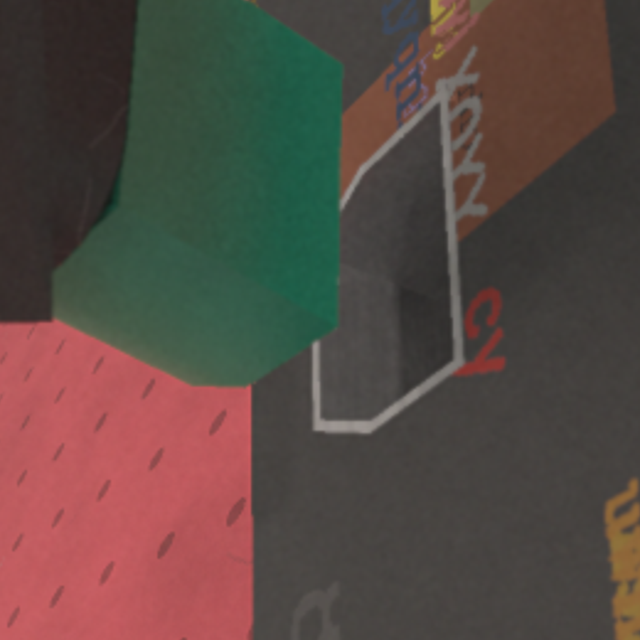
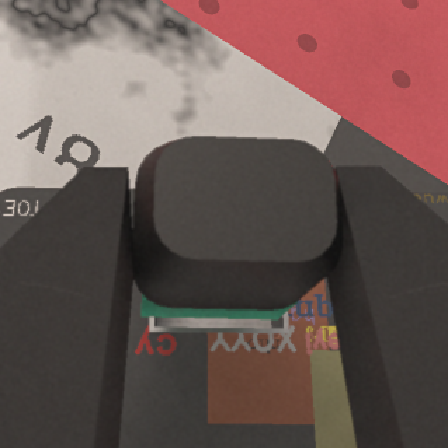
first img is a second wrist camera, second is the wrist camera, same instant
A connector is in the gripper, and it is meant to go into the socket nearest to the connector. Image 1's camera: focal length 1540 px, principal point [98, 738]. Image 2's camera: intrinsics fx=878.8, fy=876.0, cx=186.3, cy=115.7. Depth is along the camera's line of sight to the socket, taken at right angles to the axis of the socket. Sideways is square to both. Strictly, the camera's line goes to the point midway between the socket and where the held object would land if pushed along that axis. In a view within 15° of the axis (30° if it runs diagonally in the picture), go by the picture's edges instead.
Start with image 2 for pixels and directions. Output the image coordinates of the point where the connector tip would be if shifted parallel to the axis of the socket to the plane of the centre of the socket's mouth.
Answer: [206, 291]
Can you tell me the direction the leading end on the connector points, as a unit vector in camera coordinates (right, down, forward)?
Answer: [-0.07, 0.36, 0.93]
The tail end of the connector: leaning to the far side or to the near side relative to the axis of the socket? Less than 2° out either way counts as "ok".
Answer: near side
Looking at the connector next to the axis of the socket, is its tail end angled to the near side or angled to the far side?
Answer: near side
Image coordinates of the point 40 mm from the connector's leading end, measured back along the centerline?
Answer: [243, 202]
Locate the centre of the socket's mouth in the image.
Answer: [218, 283]
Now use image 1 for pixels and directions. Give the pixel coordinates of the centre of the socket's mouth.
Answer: [379, 283]
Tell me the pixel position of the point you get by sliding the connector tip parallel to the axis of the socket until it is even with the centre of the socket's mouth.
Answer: [393, 296]
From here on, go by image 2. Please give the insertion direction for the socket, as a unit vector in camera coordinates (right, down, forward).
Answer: [-0.02, 0.48, 0.88]
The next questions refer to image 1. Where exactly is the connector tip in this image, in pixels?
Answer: [267, 249]
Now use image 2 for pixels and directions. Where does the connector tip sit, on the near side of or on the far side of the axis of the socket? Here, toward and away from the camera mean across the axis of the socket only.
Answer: near side
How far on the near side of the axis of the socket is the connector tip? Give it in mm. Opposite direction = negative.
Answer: 1.7
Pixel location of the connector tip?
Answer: [209, 271]
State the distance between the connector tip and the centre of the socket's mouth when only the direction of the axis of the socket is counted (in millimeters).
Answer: 10.5 mm
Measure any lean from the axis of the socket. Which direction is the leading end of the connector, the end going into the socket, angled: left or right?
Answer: left
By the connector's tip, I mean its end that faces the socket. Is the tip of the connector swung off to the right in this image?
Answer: No.
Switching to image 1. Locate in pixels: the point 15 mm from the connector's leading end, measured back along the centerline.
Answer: [84, 145]
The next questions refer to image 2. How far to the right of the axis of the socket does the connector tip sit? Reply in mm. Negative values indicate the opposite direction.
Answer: -1.7
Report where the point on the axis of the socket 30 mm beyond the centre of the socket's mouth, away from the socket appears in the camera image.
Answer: [230, 214]
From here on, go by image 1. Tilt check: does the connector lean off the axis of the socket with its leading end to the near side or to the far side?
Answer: far side
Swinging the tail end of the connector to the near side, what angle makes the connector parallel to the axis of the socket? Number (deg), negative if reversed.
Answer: -4
